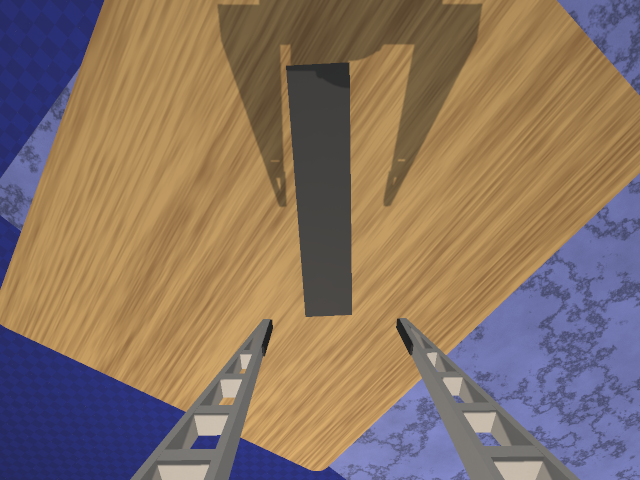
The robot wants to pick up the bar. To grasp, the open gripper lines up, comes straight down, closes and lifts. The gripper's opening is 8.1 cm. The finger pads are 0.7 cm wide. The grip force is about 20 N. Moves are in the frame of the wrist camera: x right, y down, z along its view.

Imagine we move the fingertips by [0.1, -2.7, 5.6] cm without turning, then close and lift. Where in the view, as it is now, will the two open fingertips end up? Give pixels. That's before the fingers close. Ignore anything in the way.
[286, 270] and [376, 270]

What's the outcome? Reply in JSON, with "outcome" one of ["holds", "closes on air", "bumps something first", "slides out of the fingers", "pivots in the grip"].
{"outcome": "holds"}
